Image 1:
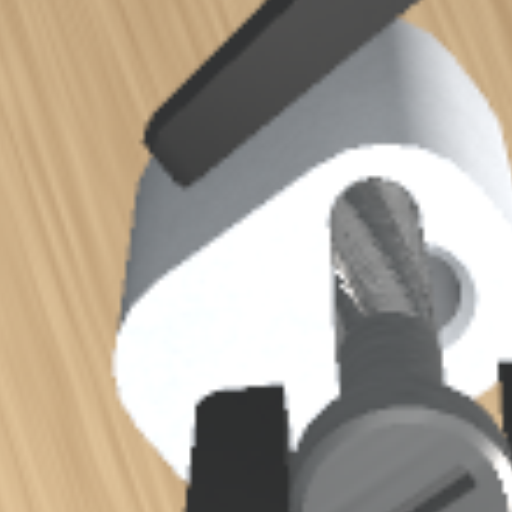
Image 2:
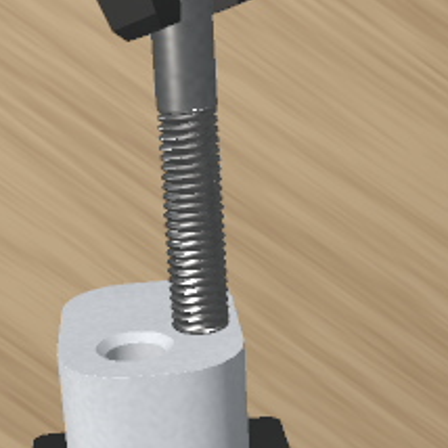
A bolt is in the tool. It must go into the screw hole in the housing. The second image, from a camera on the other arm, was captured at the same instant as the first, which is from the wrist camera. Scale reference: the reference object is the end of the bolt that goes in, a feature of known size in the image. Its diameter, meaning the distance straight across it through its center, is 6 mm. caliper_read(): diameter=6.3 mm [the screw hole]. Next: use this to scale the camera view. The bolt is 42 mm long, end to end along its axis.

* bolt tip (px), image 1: (374, 219)
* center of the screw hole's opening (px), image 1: (413, 300)
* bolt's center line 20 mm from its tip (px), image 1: (387, 343)
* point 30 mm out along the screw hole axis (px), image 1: (441, 508)
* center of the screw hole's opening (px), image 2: (134, 345)
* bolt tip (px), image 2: (200, 324)
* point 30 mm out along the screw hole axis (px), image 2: (109, 53)
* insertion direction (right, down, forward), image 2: [0.08, 0.93, 0.36]
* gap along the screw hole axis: 2 mm
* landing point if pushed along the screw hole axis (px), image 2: (202, 347)
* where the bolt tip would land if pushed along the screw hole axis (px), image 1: (373, 205)
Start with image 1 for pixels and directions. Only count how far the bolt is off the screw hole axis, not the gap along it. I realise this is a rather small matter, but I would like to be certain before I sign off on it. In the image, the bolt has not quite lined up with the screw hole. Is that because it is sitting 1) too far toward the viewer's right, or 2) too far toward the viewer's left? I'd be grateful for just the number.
2
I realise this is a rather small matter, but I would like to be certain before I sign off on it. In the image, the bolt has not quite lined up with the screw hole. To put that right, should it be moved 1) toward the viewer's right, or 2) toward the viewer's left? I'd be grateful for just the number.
1
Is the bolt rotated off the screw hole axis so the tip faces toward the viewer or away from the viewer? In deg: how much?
0°
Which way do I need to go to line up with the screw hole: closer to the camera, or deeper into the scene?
Deeper into the scene.
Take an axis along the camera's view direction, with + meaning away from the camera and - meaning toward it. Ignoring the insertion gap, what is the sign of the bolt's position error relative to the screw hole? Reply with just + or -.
-
